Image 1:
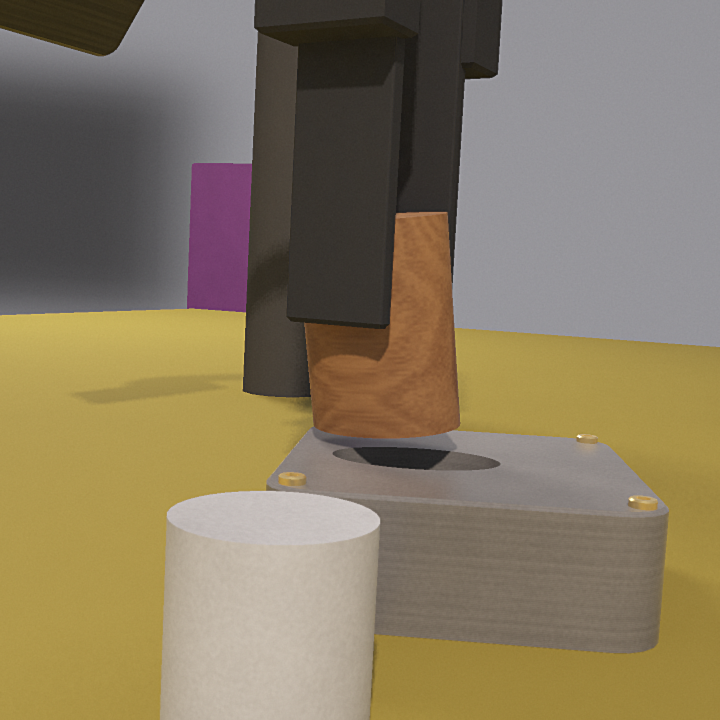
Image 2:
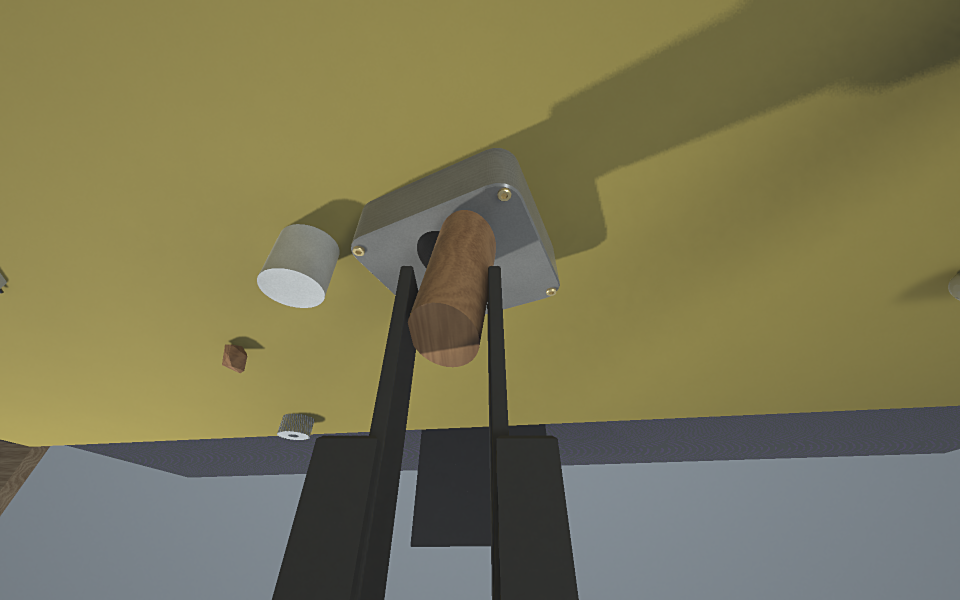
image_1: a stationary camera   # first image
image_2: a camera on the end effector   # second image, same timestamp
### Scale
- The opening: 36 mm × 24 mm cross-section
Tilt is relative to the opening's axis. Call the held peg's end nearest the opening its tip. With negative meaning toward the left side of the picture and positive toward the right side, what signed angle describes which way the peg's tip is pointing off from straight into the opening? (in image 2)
+9°
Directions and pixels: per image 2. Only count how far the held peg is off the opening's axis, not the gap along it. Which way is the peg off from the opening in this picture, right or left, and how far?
Right, 8 mm
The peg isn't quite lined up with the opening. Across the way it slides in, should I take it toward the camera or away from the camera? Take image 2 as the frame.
away
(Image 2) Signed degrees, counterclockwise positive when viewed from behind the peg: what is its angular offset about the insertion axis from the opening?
-25
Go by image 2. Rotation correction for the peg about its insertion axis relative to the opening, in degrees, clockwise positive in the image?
-25
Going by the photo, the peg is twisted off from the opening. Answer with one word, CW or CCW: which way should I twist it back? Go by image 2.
CCW
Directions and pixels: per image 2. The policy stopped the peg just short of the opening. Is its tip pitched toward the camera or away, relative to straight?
Its tip is pitched away from the camera.
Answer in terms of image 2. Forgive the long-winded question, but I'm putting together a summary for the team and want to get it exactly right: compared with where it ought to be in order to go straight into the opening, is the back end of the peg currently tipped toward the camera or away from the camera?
Toward
